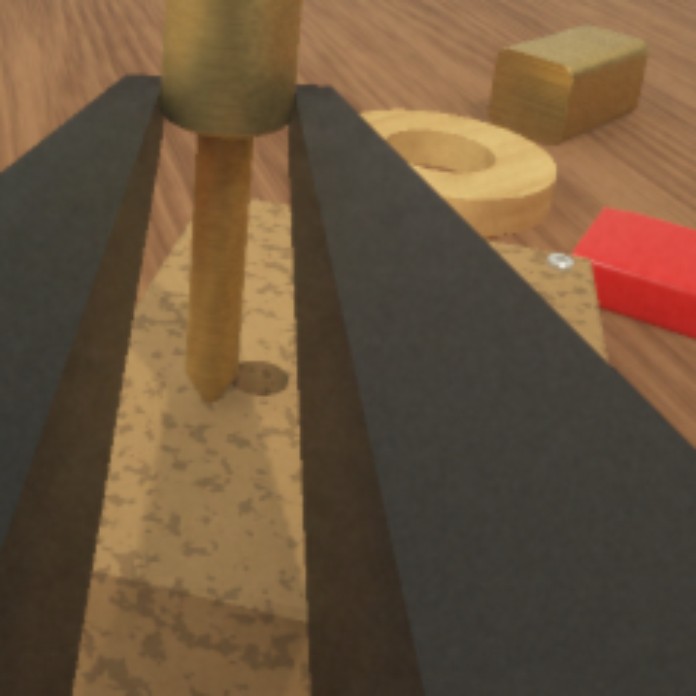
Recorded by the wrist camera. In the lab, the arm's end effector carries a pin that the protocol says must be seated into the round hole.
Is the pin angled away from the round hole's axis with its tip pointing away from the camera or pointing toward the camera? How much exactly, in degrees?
0°

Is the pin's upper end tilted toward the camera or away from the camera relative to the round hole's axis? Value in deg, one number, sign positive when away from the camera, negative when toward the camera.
0

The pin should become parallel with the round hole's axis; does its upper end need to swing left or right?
Right

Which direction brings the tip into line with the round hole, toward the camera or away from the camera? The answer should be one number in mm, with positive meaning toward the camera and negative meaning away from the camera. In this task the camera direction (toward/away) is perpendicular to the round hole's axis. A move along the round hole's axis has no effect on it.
-7.1

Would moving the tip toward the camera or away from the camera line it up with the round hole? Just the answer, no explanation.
Away
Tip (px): (209, 397)
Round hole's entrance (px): (258, 377)
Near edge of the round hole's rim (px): (257, 395)
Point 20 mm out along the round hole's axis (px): (274, 236)
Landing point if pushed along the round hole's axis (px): (209, 405)
